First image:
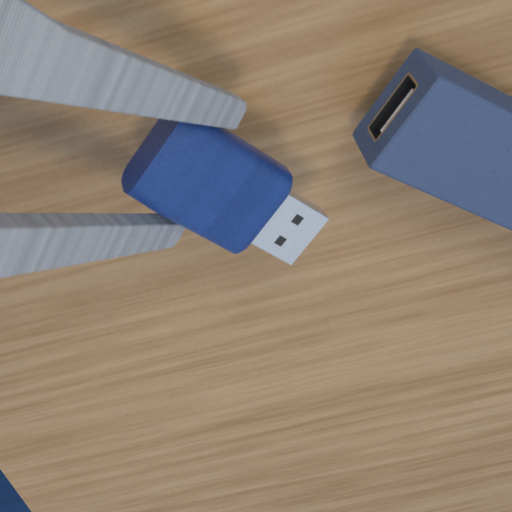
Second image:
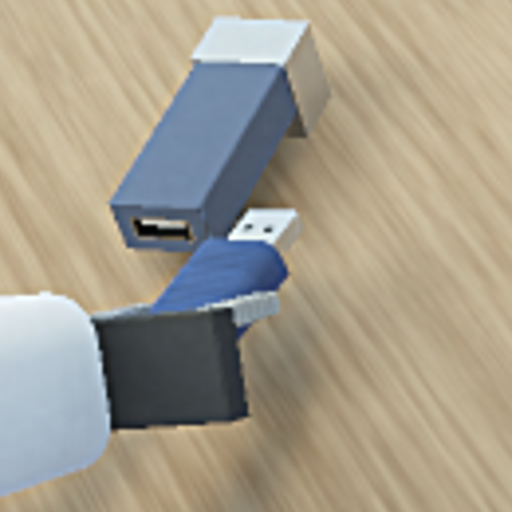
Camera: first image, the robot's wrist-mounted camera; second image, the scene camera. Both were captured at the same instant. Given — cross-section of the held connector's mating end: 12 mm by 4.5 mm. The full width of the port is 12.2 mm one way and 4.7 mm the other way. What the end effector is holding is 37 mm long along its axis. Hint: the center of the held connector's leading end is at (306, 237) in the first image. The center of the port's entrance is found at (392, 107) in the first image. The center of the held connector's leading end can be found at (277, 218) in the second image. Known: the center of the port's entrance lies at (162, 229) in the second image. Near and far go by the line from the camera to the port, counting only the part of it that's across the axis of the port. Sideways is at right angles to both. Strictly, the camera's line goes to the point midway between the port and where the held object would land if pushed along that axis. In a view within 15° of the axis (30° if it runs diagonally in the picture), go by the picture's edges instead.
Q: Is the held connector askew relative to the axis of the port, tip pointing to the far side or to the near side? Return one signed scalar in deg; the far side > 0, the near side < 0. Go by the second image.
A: -5
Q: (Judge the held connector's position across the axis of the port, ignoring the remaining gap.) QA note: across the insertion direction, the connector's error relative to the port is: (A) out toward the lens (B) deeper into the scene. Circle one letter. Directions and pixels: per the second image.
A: A
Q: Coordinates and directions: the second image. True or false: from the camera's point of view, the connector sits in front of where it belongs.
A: True
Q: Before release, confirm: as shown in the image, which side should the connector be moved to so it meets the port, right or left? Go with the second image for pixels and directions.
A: Left
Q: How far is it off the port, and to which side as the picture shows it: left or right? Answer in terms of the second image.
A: 18.7 mm to the right
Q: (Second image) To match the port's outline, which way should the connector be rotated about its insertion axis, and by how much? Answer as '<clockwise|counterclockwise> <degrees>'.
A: clockwise 10
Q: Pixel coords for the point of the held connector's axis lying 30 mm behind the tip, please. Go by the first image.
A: (184, 166)
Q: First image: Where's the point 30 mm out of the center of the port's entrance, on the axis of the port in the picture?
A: (253, 41)
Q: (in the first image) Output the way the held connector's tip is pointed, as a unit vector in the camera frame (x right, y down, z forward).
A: [0.81, 0.44, 0.40]
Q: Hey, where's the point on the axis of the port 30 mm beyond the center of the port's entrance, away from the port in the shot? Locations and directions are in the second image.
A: (102, 330)
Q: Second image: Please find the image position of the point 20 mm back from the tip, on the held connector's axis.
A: (226, 284)
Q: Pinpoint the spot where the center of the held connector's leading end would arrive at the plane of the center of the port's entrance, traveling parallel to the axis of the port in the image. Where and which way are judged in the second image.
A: (281, 212)
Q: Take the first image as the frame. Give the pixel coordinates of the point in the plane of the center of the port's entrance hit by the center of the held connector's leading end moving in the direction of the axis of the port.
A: (315, 240)
